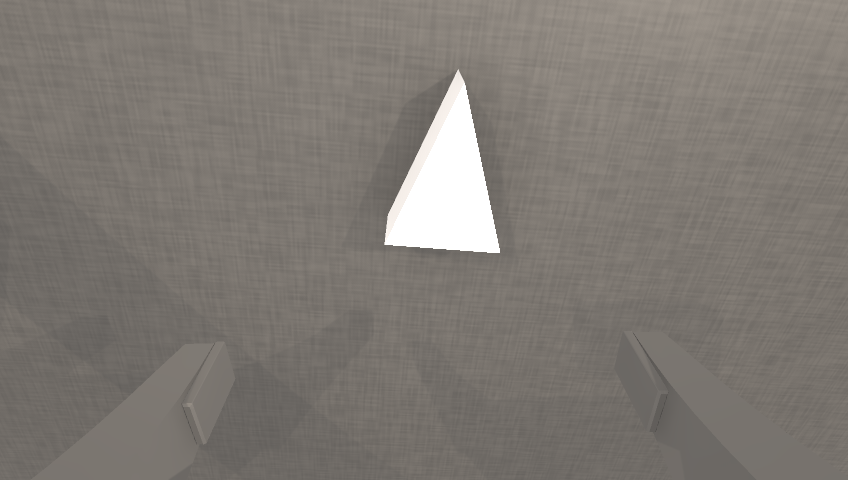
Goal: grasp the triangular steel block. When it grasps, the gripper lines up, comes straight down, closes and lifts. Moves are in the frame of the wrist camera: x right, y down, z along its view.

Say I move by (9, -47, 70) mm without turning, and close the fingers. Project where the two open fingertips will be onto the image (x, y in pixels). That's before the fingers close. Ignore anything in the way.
(324, 196) and (567, 190)

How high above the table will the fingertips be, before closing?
17 mm

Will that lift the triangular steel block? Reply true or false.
true

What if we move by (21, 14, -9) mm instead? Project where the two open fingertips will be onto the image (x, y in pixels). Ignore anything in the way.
(307, 428) and (725, 417)

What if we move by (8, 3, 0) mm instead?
(262, 371) and (649, 361)

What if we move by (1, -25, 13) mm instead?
(252, 256) and (601, 247)

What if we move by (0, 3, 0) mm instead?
(230, 373) and (617, 362)

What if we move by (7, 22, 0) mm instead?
(260, 447) and (647, 436)

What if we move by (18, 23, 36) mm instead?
(329, 403) and (626, 395)

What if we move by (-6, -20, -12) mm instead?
(182, 286) and (613, 274)

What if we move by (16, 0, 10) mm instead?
(304, 350) and (660, 341)
